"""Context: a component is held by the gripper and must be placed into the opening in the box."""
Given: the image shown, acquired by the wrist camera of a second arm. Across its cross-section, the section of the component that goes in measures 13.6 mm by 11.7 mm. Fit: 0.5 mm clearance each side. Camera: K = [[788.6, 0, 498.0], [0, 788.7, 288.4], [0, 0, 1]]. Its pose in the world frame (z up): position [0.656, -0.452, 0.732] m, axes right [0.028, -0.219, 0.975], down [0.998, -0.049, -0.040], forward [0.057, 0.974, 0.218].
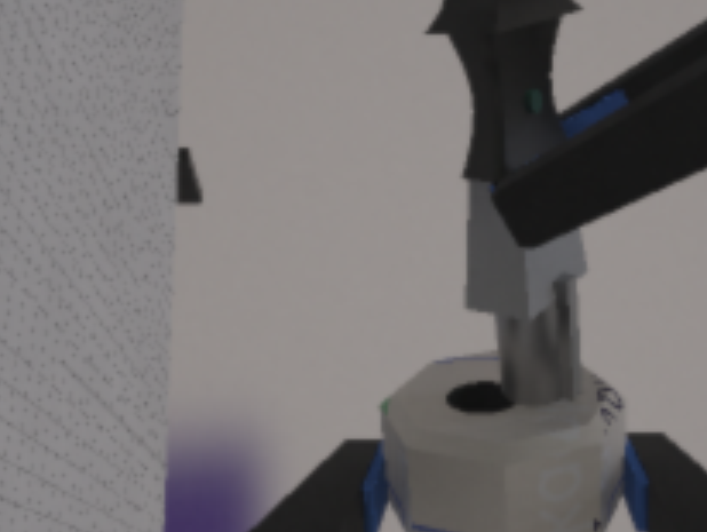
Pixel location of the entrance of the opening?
x=483, y=397
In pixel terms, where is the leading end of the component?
x=536, y=388
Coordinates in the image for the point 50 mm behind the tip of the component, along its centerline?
x=513, y=85
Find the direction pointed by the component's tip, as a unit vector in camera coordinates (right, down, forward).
[0.09, 0.91, 0.40]
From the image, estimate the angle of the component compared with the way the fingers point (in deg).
65 degrees
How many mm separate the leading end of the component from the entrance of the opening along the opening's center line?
1.2 mm
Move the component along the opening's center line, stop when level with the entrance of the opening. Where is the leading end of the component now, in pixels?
x=536, y=394
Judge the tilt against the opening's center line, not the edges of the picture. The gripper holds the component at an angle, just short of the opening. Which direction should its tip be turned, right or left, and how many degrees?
Left, 4 degrees
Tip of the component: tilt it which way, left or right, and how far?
4° to the left
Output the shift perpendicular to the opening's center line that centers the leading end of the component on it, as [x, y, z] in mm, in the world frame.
[0.1, 1.6, -8.8]
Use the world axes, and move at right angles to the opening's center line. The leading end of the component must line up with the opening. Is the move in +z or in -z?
-z
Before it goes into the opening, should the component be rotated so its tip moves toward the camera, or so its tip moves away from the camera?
It should be rotated so its tip moves toward the camera.
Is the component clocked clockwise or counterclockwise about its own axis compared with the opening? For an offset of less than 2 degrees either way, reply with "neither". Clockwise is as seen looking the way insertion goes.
clockwise
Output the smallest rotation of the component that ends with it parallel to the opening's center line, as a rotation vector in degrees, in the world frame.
[-1, 5, -5]
